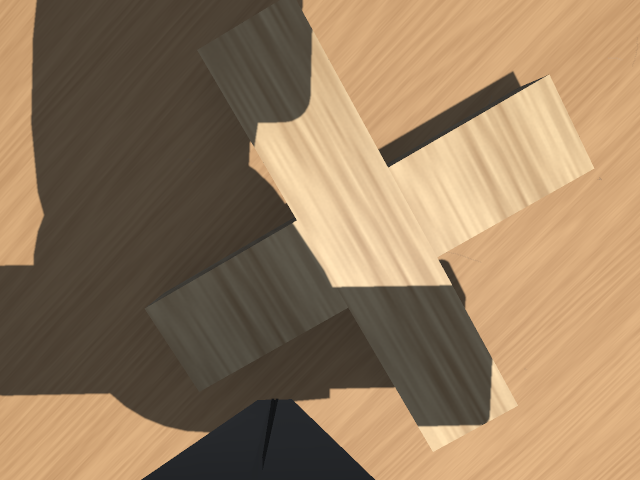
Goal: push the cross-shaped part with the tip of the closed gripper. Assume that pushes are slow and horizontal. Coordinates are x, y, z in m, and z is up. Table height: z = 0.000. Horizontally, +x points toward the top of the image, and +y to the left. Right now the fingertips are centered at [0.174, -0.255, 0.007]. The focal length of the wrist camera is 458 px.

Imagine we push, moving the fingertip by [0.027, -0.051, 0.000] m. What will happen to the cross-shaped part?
It slides, and turns counterclockwise by about 25° (seen from above).
